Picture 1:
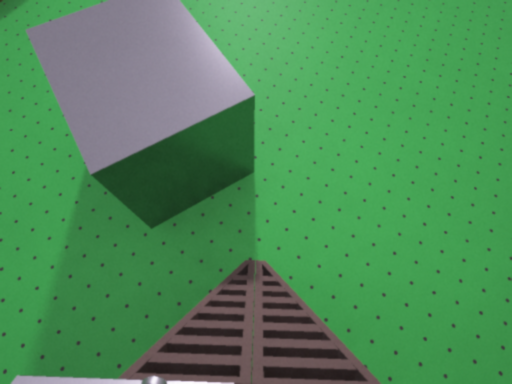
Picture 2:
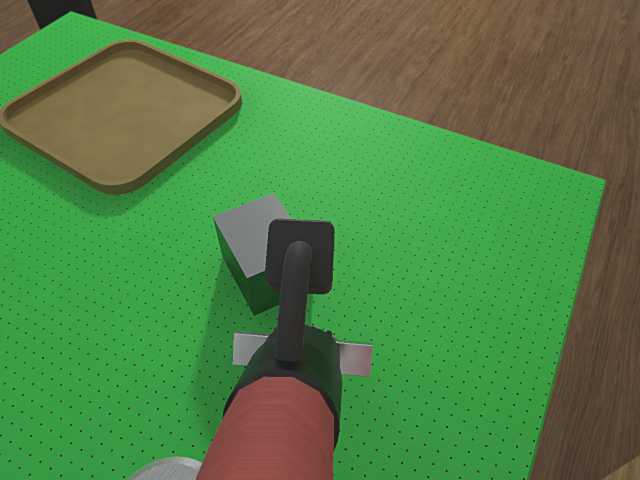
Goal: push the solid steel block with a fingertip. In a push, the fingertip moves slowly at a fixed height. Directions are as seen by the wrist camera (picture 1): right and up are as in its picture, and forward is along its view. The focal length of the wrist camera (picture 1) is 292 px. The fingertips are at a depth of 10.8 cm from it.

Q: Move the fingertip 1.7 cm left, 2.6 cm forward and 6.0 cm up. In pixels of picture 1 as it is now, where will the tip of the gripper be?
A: (217, 123)

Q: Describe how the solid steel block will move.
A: It slides, and turns counterclockwise by about 20° (seen from above).

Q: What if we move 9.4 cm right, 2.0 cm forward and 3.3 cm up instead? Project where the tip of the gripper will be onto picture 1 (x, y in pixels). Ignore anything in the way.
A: (468, 180)

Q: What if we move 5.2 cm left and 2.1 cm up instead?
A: (114, 211)
